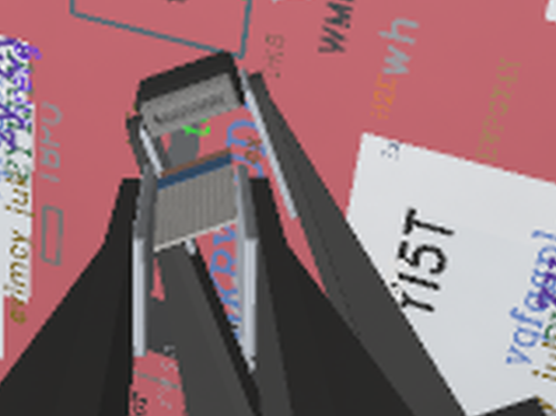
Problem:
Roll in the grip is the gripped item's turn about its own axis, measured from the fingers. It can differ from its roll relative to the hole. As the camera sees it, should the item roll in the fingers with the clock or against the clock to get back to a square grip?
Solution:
with the clock
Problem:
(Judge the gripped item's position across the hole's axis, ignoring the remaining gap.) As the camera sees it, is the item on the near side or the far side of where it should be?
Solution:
the far side
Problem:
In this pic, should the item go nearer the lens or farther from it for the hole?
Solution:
Nearer
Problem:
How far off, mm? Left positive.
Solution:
-1.2 mm
